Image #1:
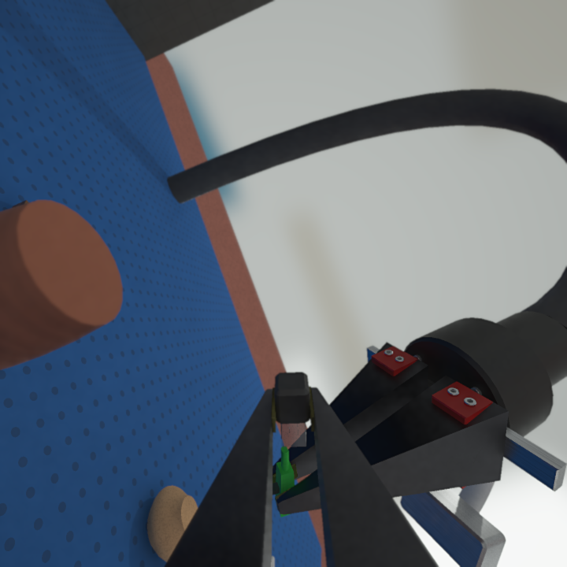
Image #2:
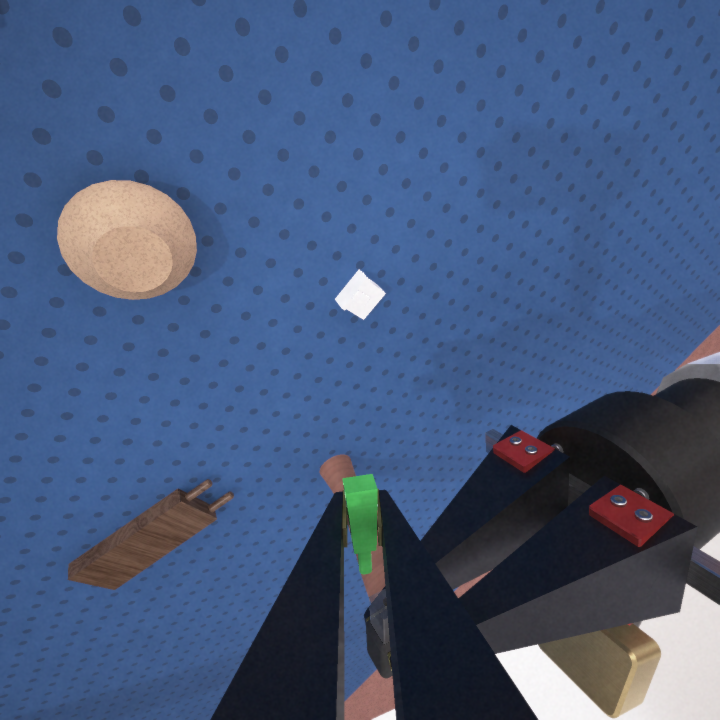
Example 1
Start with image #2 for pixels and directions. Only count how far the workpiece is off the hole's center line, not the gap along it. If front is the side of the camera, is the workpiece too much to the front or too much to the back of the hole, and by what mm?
Too much to the back, 0.7 mm.
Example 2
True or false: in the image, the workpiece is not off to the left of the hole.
False
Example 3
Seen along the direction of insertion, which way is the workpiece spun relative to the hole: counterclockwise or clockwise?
It's spun clockwise.
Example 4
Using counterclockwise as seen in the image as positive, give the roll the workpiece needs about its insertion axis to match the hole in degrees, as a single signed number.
18
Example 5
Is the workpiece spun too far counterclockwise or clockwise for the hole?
Clockwise
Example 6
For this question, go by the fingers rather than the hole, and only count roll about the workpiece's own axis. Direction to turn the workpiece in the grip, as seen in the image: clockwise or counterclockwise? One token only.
clockwise
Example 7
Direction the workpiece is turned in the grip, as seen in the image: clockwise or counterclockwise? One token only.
counterclockwise
